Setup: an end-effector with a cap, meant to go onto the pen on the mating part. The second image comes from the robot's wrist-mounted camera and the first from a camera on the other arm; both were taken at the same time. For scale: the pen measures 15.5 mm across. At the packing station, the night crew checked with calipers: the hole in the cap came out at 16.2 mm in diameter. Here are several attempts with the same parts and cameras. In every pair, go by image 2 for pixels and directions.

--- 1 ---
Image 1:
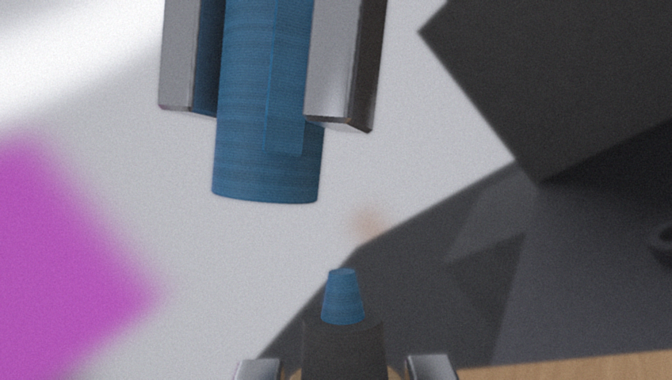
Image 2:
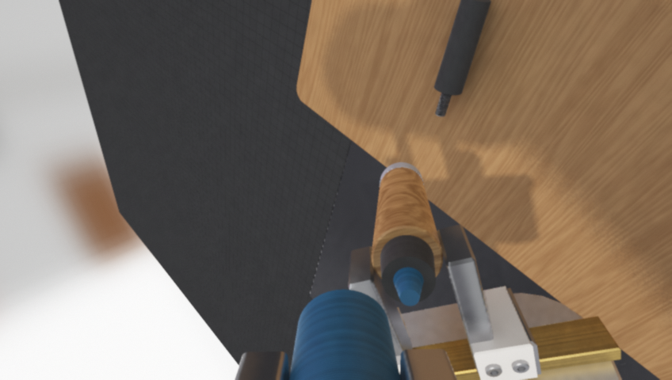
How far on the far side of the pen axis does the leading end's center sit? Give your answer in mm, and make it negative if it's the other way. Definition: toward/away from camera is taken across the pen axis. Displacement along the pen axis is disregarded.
0.5
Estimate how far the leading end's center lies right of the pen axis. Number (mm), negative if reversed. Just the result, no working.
-14.3
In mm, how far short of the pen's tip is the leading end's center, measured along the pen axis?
13.2 mm

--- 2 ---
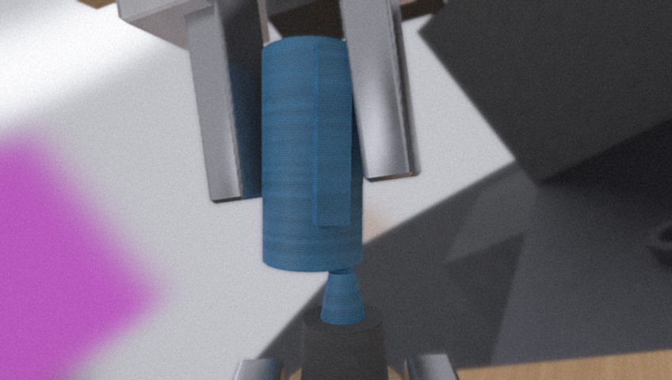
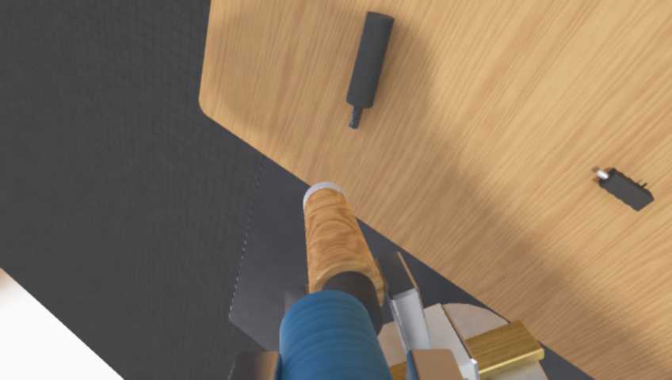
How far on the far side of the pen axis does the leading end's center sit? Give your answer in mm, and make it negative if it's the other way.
-6.4
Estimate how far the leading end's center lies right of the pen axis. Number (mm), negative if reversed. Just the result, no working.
-6.7
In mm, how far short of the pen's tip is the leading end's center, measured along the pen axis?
0.5 mm
